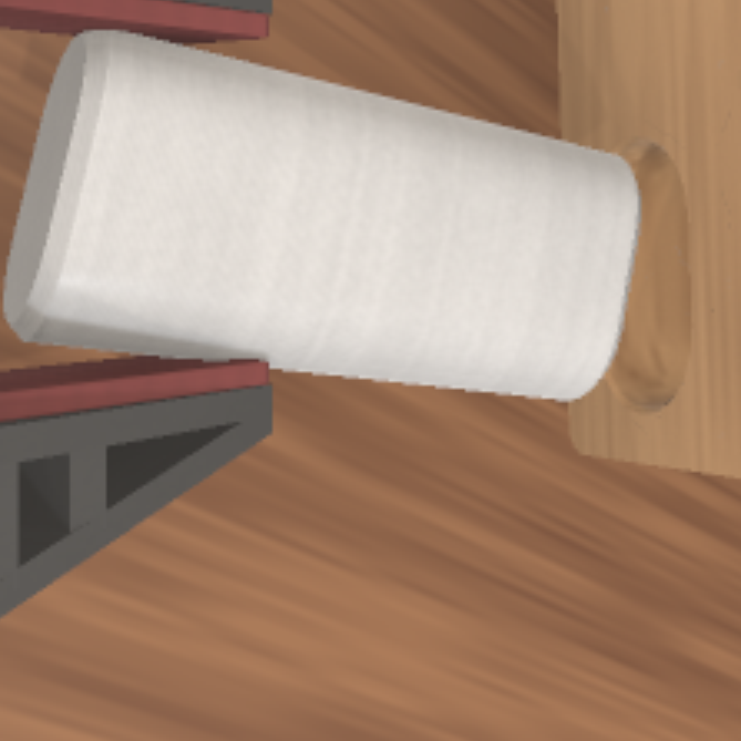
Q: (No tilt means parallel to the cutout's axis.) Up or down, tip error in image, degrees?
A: Down 11°

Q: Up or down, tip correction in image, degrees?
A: Up 11°

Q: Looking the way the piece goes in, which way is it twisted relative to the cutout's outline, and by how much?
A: Clockwise, 3°

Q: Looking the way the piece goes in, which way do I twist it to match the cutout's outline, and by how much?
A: Counterclockwise, 3°

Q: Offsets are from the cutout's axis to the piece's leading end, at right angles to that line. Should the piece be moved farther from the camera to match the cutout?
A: No

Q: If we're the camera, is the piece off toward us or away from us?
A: away from us
